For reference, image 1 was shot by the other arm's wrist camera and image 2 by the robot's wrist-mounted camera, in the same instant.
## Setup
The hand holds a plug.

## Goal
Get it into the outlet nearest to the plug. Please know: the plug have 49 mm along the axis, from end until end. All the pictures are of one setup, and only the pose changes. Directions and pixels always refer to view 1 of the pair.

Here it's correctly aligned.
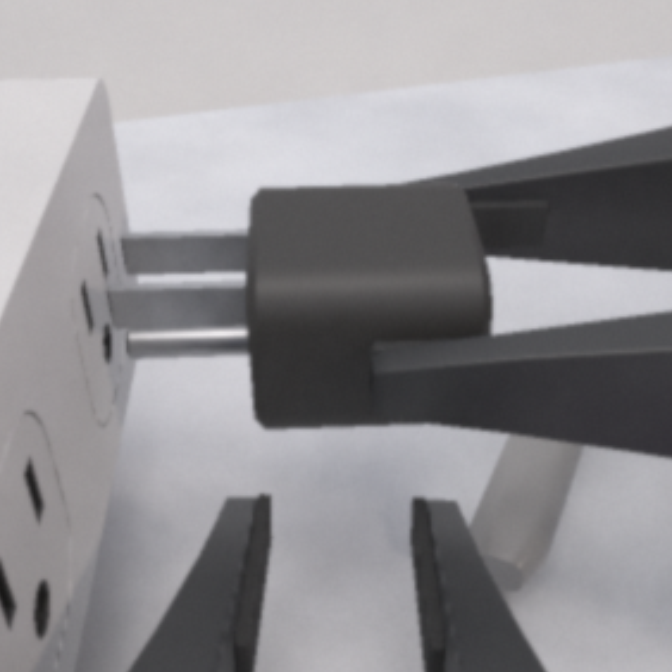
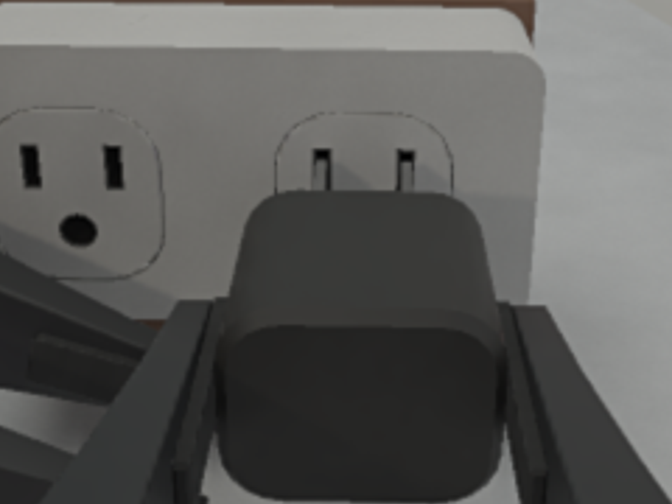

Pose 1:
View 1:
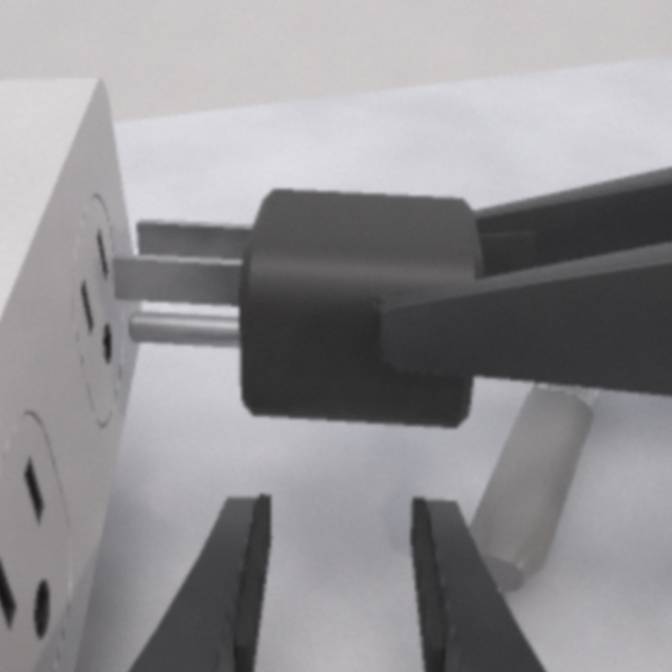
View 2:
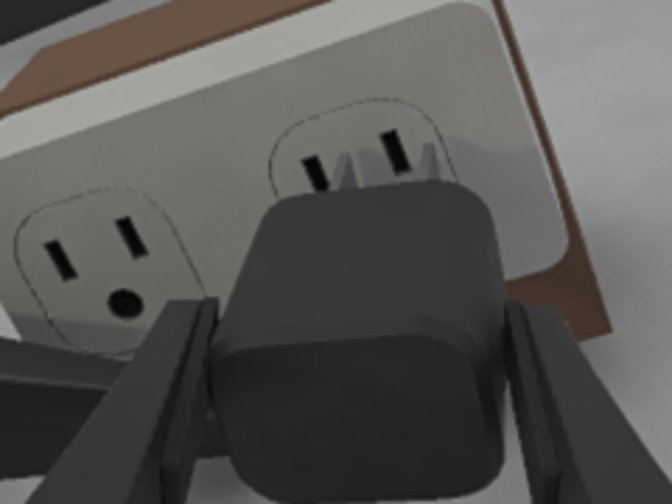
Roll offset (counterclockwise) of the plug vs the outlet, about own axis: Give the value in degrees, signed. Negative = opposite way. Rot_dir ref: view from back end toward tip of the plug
-9
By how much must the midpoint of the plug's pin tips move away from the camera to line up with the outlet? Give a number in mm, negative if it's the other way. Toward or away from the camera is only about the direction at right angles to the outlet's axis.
-4
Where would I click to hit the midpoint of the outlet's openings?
(101, 310)
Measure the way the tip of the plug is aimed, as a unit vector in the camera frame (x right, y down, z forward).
[-1.00, -0.06, 0.04]

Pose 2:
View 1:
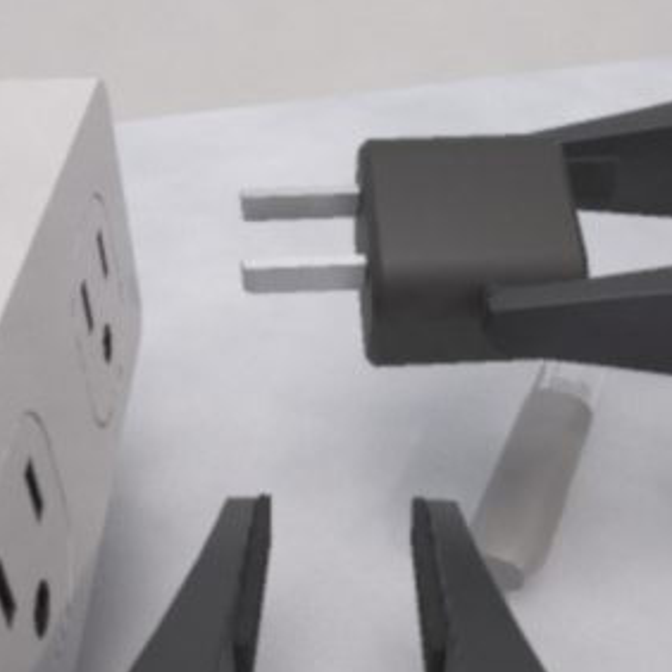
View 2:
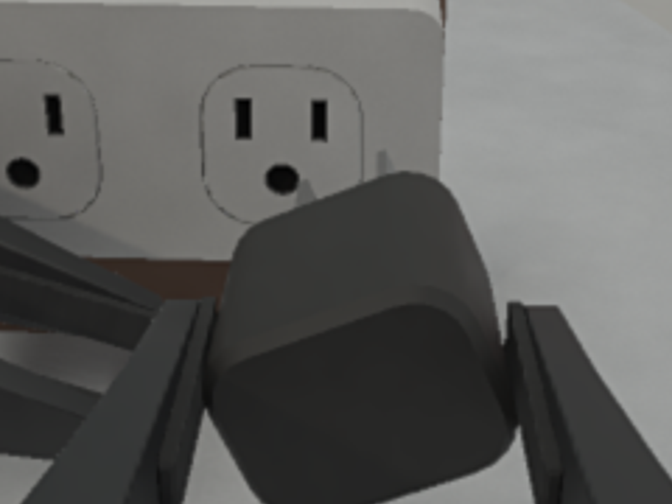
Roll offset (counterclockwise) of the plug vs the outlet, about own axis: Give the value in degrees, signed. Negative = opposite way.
23
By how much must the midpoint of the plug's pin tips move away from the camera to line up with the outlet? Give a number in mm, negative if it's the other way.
-13
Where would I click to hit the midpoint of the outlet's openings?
(101, 310)
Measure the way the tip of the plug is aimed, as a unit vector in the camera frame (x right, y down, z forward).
[-1.00, 0.04, -0.05]

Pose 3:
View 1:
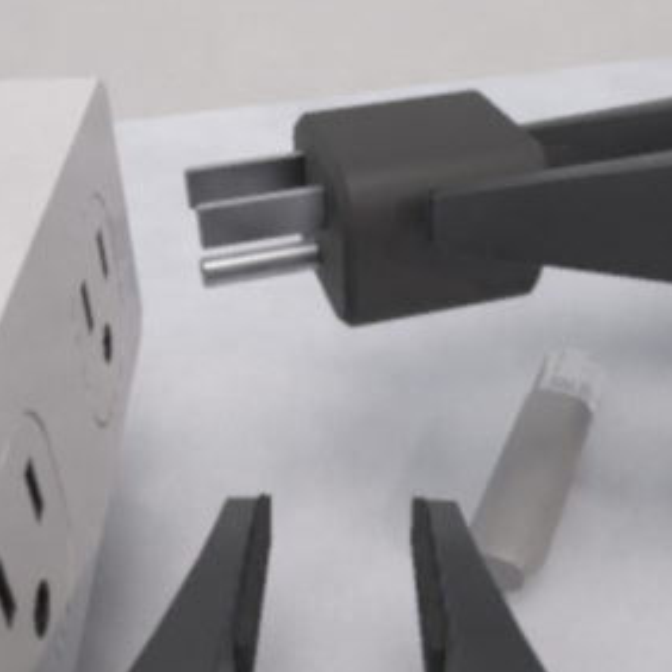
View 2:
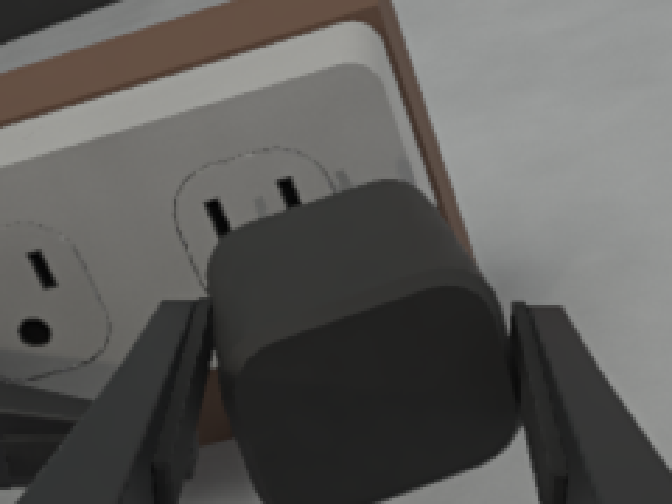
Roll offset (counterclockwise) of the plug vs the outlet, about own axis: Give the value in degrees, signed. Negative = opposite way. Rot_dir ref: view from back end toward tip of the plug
-3
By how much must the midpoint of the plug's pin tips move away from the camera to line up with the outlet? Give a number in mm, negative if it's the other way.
-6
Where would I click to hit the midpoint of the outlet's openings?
(101, 310)
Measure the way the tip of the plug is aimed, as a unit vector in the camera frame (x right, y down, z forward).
[-0.97, 0.18, -0.19]

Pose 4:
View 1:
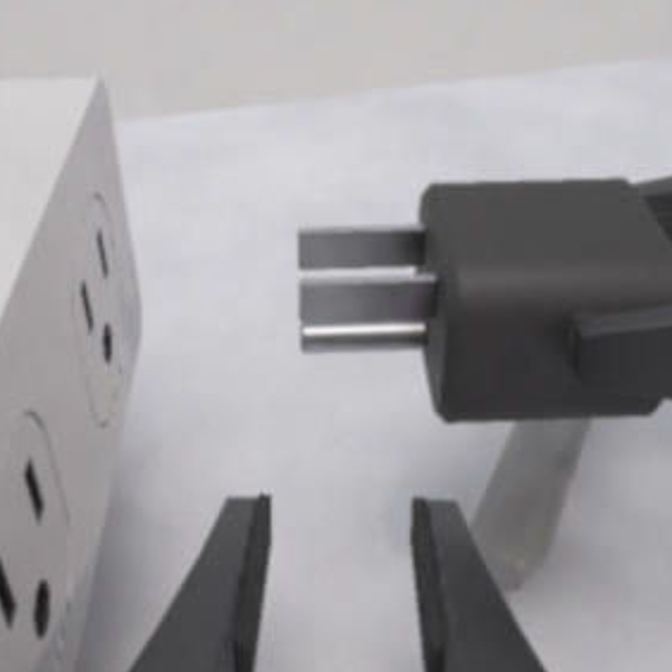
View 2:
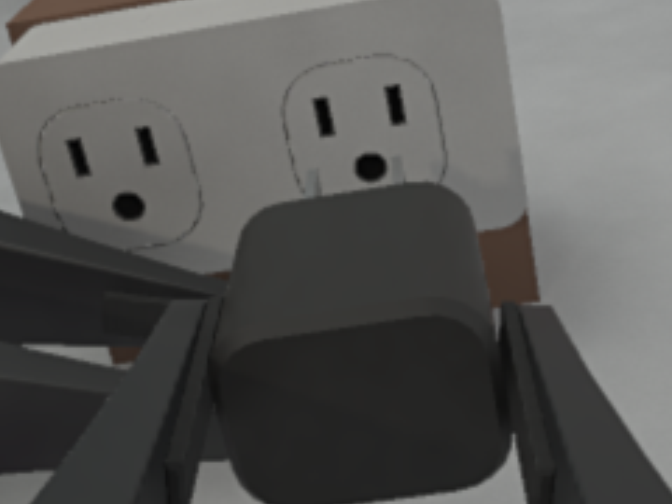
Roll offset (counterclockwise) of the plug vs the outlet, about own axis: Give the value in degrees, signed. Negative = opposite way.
0
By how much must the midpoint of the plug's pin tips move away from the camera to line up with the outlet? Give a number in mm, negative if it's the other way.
0
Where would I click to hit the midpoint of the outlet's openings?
(101, 310)
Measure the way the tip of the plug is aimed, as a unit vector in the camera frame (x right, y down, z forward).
[-1.00, 0.03, -0.03]

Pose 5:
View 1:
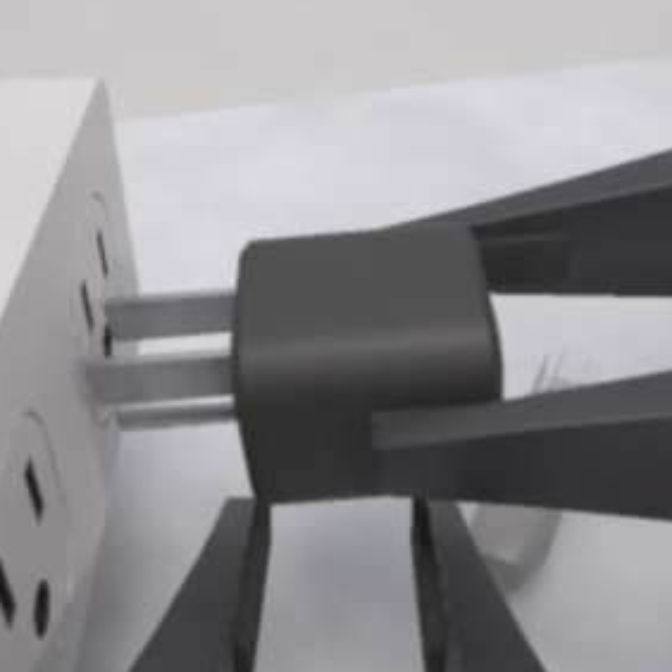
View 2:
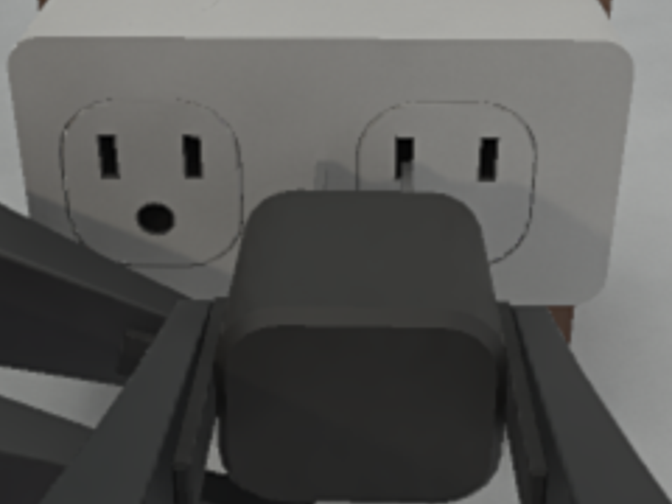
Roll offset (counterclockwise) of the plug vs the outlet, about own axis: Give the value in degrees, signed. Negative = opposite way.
0
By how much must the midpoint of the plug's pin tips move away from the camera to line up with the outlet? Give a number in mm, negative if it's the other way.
8
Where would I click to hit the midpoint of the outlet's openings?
(101, 310)
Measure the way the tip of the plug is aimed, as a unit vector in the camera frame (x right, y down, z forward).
[-1.00, 0.09, 0.03]
